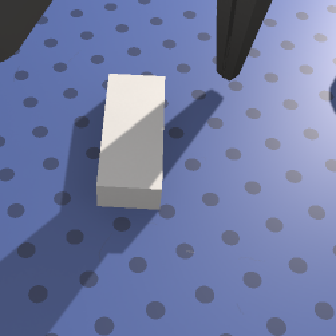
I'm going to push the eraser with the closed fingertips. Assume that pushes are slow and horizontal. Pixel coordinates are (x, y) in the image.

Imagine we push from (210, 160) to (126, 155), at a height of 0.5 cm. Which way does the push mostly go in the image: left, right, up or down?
left

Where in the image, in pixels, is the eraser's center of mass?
(132, 137)

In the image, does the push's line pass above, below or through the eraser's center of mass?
Below it

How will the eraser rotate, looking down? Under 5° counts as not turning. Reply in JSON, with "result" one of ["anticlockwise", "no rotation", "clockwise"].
{"result": "clockwise"}
